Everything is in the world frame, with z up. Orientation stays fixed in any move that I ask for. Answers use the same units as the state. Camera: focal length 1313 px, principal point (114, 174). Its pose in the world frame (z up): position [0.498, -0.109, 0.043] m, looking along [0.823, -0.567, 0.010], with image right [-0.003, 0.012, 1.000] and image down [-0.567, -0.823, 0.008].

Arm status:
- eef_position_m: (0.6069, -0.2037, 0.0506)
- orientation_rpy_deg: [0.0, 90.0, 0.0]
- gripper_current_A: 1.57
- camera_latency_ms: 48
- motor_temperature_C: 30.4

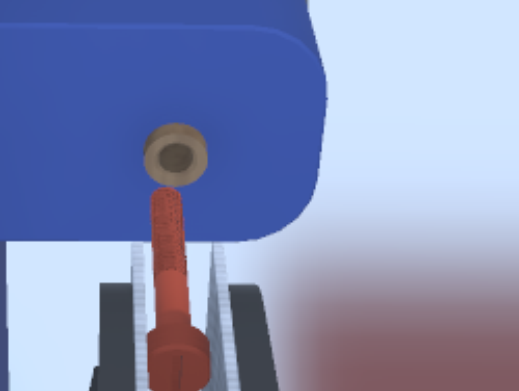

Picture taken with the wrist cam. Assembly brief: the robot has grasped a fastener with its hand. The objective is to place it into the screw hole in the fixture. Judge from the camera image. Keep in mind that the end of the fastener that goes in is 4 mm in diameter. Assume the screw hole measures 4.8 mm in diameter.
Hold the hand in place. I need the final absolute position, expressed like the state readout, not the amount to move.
(0.6069, -0.2037, 0.0506)
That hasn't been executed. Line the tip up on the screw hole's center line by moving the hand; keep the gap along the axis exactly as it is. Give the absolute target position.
(0.6069, -0.2106, 0.0529)
